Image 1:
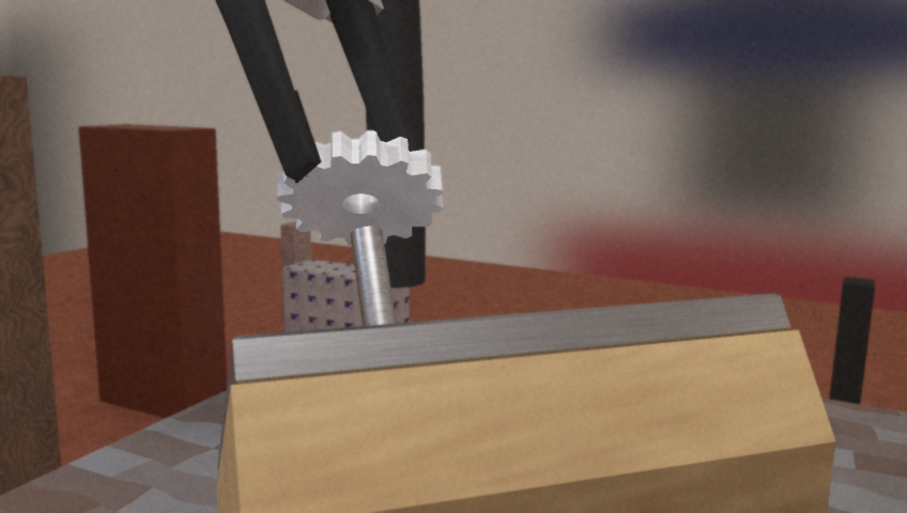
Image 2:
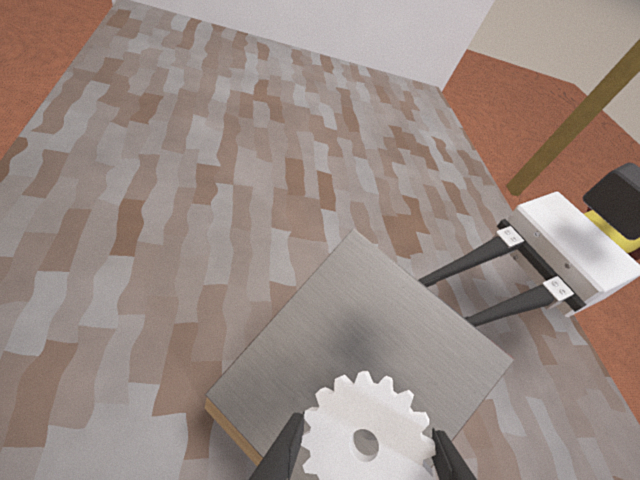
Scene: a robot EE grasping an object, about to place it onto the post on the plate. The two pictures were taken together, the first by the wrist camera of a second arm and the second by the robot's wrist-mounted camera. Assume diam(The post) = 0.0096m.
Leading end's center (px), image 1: (361, 204)
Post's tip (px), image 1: (366, 232)
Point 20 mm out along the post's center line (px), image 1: (357, 173)
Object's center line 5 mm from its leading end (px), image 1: (361, 190)
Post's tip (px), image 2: (371, 428)
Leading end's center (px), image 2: (367, 439)
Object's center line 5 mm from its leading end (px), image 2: (365, 443)
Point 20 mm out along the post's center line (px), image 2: (373, 441)
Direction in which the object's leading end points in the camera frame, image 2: [0.27, 0.25, 0.93]
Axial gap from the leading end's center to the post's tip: 10.8 mm
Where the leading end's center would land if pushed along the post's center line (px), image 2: (366, 432)
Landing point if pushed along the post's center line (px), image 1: (365, 236)

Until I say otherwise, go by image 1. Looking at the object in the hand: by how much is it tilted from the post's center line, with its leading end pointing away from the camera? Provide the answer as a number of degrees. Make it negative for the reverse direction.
-8

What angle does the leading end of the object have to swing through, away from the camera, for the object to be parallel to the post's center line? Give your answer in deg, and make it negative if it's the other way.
8

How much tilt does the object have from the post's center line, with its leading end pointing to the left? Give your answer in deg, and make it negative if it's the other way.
6

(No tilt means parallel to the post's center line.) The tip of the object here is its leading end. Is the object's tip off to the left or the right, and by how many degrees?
The left, 6°

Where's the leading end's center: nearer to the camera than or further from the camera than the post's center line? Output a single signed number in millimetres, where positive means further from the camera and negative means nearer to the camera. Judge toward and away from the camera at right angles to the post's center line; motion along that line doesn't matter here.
2.7

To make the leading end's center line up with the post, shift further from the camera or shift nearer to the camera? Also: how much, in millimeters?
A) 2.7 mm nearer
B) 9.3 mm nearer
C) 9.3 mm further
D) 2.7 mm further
A

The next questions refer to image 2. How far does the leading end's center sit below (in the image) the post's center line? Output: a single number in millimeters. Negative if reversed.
1.7
